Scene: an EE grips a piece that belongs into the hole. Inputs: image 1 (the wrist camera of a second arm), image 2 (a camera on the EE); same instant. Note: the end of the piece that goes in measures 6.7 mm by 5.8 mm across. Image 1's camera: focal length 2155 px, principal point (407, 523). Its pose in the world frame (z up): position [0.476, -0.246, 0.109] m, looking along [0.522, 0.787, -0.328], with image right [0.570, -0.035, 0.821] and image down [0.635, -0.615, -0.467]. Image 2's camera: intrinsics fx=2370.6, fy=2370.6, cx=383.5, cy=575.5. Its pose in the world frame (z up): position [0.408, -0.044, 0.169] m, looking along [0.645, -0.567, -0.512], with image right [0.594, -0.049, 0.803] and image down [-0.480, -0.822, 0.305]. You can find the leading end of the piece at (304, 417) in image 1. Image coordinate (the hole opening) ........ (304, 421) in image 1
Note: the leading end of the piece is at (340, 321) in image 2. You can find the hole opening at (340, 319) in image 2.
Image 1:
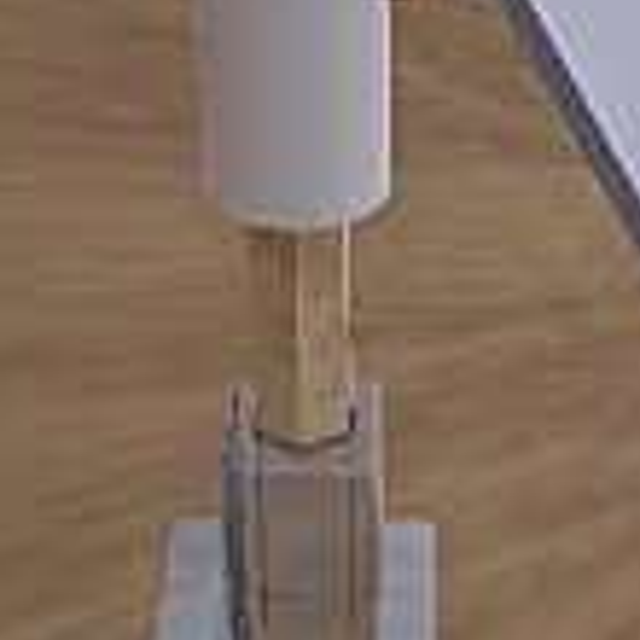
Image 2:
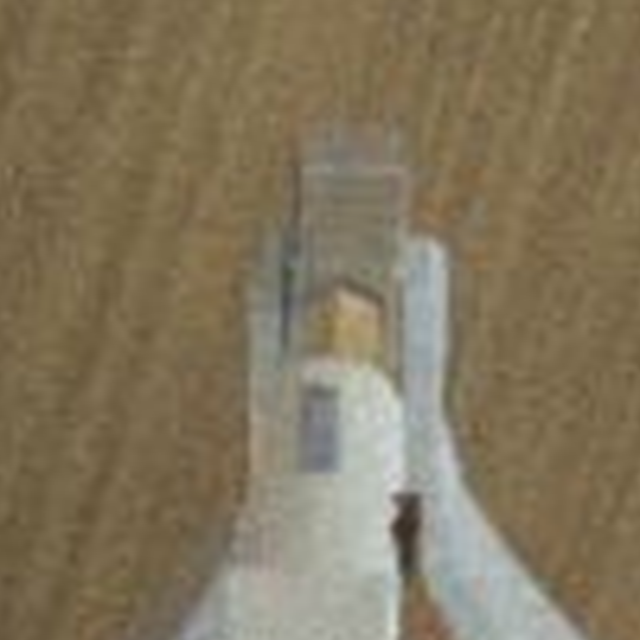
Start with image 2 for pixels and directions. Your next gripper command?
It's lined up and straight, so slide it straight in.
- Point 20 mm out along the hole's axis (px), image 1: (296, 132)
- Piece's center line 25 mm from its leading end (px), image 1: (294, 46)
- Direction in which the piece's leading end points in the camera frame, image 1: [-0.01, 0.80, 0.60]
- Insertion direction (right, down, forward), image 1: [-0.01, 0.80, 0.60]
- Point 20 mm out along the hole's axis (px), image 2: (329, 445)
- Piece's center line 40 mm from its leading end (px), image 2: (317, 600)
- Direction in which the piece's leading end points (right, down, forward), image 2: [0.02, -0.55, 0.83]
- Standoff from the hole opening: 0.3 mm
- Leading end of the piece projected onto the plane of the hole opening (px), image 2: (340, 319)
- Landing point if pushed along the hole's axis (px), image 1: (304, 421)

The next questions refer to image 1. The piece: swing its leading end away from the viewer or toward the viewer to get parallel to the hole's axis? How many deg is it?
0.0°
